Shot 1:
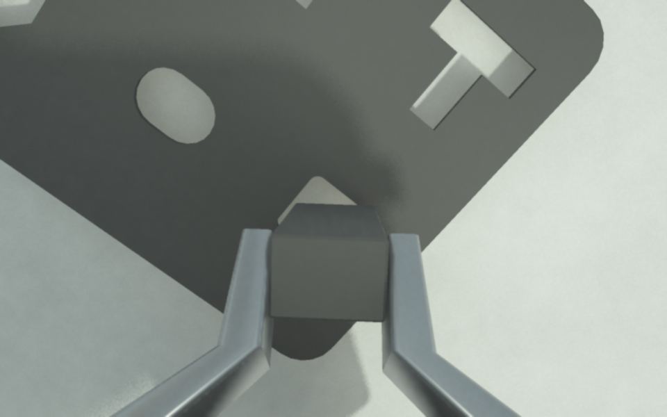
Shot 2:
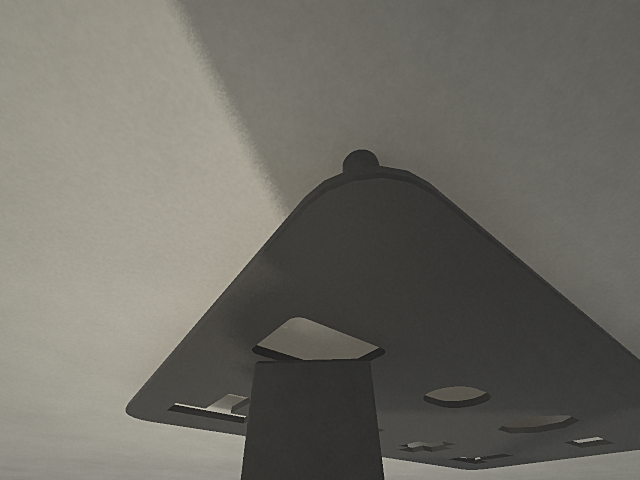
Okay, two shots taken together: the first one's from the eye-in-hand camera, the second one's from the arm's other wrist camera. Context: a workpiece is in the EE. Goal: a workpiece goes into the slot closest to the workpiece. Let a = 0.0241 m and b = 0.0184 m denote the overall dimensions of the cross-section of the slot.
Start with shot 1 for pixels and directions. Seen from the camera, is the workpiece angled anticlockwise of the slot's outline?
Yes
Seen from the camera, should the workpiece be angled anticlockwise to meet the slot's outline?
No
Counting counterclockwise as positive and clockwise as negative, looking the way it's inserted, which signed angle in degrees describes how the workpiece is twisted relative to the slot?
37°
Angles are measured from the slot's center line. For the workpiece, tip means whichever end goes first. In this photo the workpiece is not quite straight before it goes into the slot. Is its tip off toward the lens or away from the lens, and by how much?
Away from the lens, 11°
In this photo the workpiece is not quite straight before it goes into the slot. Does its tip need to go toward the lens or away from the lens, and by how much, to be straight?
Toward the lens, 11°
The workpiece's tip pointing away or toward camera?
away
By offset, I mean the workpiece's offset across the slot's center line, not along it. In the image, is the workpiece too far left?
No
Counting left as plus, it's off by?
-1 mm
